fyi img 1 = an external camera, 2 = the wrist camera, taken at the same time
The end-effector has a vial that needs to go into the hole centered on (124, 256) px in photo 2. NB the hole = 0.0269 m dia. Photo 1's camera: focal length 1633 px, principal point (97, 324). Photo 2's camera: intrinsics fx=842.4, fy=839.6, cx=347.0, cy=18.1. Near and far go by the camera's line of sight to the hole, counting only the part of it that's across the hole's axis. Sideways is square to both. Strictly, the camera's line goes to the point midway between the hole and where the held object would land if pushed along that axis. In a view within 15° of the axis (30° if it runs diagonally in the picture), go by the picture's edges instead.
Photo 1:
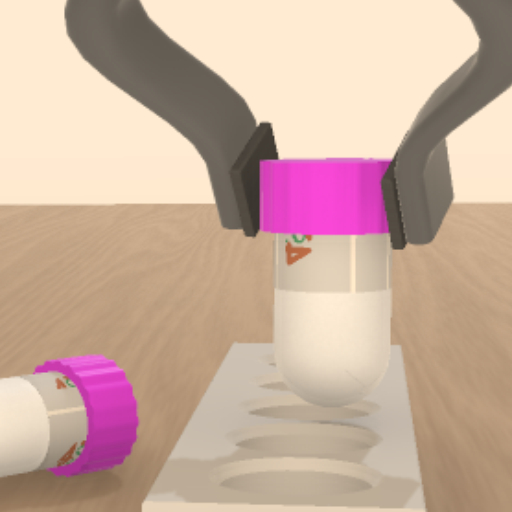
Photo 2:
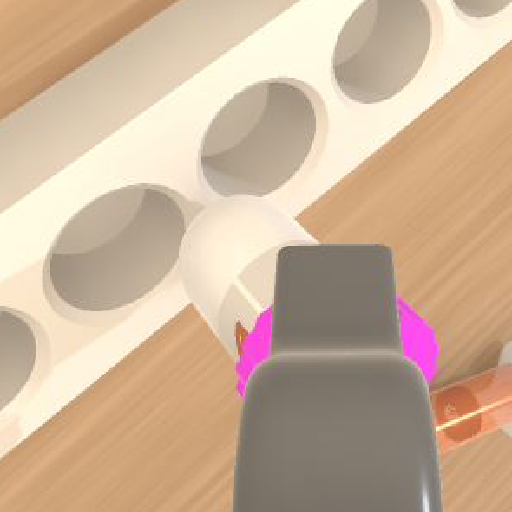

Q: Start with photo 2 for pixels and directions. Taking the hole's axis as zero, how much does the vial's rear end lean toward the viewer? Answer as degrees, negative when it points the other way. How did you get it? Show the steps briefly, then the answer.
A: Leading end at (214, 226)
20 mm back along its center line: (264, 284)
If it were straight, that would be at (264, 284)
The difference has a component of 0.0 px toward the viewer
At about 3.75 px/mm, that's 0.0 / 3.75 = 0.0 mm
Its rear end leans asin(0.0 / 20) = 0° that way
So: 0
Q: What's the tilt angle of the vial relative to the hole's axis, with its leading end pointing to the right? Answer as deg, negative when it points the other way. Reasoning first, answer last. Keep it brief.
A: Leading end at (214, 226)
20 mm back along its center line: (264, 284)
If it were straight, that would be at (264, 284)
The difference has a component of 0.0 px to the left
At about 5.76 px/mm, that's 0.0 / 5.76 = 0.0 mm
Its rear end leans asin(0.0 / 20) = 0° that way
So: 0
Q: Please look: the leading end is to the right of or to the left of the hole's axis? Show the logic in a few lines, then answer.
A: Leading end at (214, 226), hole at (124, 256)
Gap along the axis ≈ 3.5 mm
Pushed straight in, it lands at (206, 217)
Its miss has a component of 87.9 px to the right
Scale that way ≈ 5.38 px/mm
Offset = 87.9 / 5.38 = 16.3 mm
So: right
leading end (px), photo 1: (331, 405)
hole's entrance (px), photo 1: (302, 437)
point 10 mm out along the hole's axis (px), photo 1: (303, 387)
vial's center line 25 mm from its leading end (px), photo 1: (332, 285)
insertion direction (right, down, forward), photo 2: [-0.57, -0.34, 0.75]
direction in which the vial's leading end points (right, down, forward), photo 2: [-0.57, -0.34, 0.75]
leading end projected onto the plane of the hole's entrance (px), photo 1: (331, 422)
